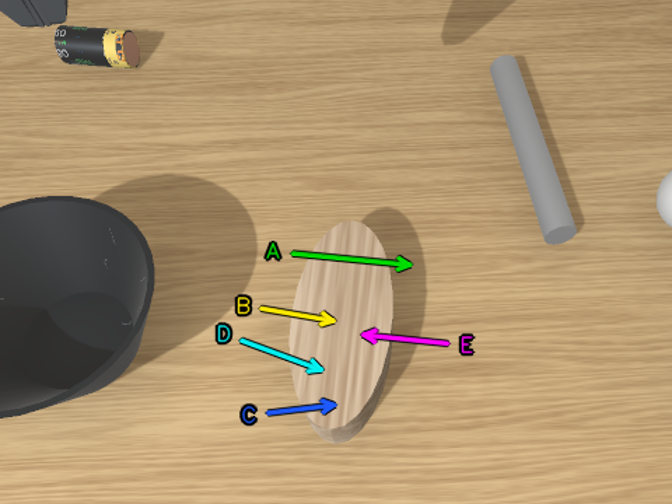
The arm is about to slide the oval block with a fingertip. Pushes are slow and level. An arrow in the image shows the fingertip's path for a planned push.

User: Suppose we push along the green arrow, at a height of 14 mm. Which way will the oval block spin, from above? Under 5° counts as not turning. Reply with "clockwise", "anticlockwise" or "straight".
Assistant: clockwise
